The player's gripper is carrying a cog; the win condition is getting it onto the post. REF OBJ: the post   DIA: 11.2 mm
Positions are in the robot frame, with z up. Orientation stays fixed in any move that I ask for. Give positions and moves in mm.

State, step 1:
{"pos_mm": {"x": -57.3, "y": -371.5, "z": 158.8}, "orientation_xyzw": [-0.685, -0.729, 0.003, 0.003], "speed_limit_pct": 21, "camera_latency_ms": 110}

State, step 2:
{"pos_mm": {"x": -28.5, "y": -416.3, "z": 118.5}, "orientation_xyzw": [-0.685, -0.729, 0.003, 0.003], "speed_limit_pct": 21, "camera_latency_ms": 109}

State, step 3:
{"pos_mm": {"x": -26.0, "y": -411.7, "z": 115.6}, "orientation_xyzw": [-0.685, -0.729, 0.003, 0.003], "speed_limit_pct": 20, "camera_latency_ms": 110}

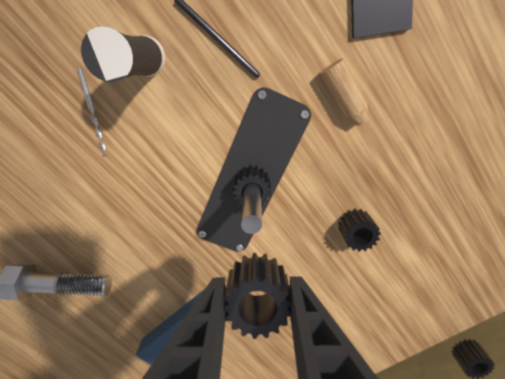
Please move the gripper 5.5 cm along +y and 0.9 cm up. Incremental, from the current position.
{"x": 0.0, "y": 55.0, "z": 9.0}

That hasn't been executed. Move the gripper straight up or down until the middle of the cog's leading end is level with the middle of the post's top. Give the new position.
{"x": -26.0, "y": -411.7, "z": 76.0}

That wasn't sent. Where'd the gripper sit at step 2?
{"x": -28.5, "y": -416.3, "z": 118.5}

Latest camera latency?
110 ms
